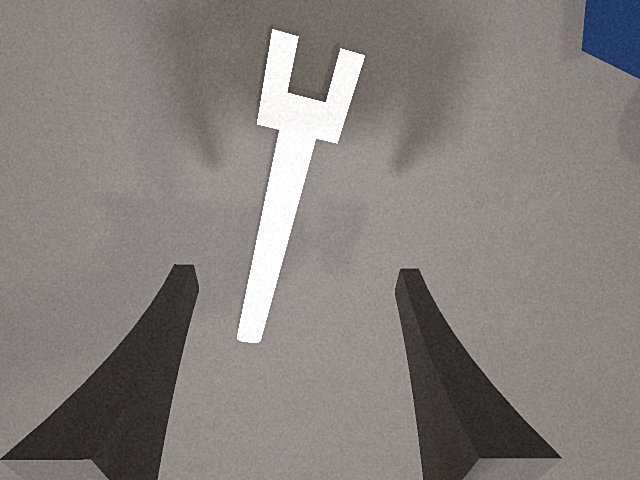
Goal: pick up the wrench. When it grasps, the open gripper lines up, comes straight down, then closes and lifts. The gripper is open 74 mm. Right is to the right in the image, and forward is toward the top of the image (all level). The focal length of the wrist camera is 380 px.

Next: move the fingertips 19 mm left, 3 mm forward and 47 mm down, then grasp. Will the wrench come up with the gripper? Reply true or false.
true
